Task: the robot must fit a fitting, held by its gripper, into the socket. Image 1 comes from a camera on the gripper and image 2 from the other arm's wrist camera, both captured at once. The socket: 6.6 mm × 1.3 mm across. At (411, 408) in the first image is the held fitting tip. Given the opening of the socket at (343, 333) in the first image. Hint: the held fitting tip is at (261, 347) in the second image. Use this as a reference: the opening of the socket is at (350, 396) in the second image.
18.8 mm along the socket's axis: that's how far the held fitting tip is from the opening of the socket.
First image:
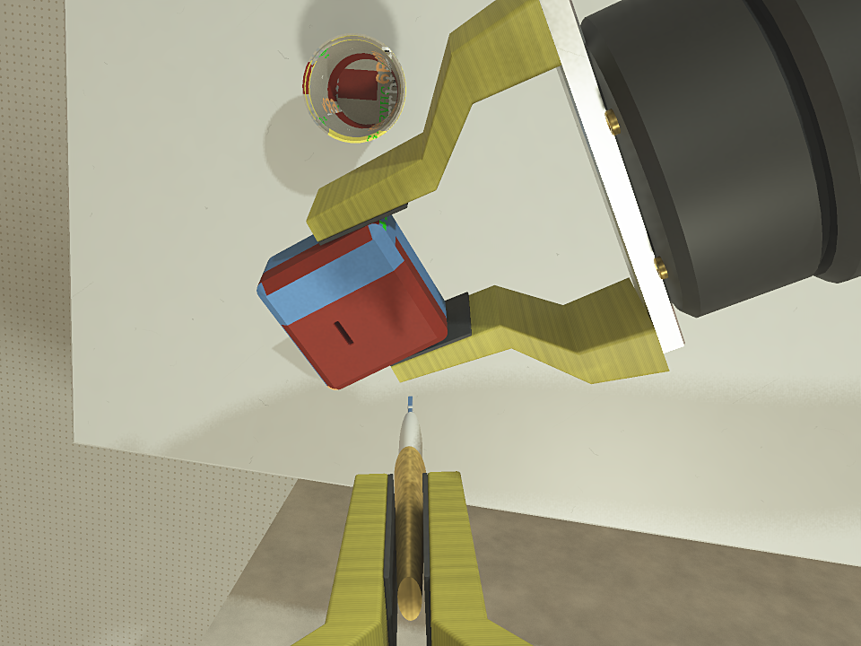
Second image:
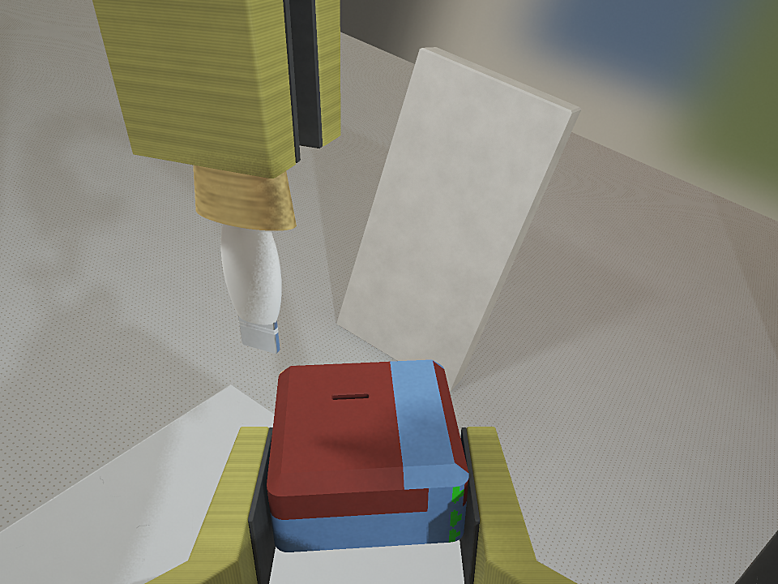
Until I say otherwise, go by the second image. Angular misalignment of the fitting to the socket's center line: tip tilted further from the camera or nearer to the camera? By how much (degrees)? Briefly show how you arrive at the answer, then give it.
If it were straight, the fitting would be seen about 54° from end-on
It's seen about 54° from end-on
Its rear end leans 54 - 54 = 0°
Answer: 0°
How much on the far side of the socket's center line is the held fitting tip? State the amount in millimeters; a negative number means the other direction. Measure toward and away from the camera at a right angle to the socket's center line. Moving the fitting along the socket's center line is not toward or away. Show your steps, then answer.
The second image: tip at (261, 347), socket at (350, 396)
The first image: tip at (411, 408), socket at (343, 333)
Let g be the gap along the axis, d the offset away from the second image's camera, and s the offset to the right in the second image
s ≈ -14.0 mm
In the second image it looks 7.9 mm out along the axis: 0.76 g + 0.65 d + 0.05 s = 7.9
In the first image it looks 16.1 mm across the axis (right is positive): -0.71 d - 0.7 s = 16.1
Solving: g = 18.9 mm, d = -8.9 mm
Answer: -8.9
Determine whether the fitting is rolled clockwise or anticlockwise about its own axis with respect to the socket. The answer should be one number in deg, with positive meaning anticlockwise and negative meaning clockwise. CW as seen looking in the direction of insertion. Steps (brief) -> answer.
Across its tip, its midline runs from (243, 342) to (279, 352)
Matched to the socket, that would run from (239, 348) to (282, 346)
So it's rolled about 28° clockwise
Answer: -28
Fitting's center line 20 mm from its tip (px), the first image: (410, 473)
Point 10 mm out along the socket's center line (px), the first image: (339, 357)
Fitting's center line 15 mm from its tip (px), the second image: (250, 260)
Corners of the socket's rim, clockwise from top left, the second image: (332, 394), (368, 392), (368, 397), (332, 399)
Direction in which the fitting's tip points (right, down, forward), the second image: [0.00, 0.85, 0.52]
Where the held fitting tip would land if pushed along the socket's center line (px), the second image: (272, 438)
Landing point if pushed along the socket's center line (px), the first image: (411, 358)
